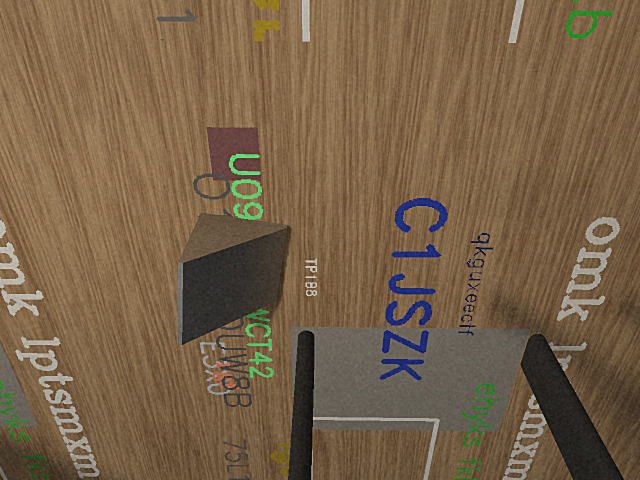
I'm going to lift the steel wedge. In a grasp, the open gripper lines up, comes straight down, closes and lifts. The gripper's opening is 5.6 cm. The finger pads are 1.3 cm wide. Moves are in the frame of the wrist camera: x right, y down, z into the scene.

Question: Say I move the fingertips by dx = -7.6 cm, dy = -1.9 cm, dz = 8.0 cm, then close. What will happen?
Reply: It swings in the fingers, since they grip too far from its center of mass.
